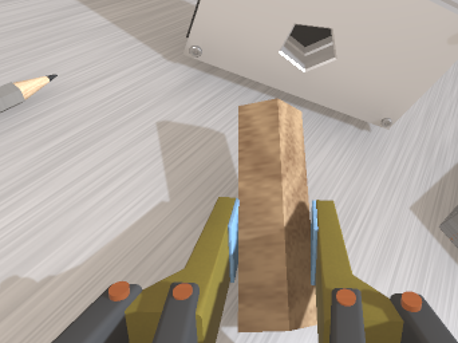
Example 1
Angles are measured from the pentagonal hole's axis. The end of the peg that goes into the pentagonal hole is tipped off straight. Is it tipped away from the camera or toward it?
toward

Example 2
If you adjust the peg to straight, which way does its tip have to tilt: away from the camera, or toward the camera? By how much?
Away from the camera, 20 degrees

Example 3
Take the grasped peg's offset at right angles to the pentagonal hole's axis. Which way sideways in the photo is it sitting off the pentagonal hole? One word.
left

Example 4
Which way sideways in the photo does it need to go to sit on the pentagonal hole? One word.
right

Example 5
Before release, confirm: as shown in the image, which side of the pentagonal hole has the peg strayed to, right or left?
Left

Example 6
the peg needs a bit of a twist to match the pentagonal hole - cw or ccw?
cw

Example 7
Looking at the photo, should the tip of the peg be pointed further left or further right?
It should be pointed further right.
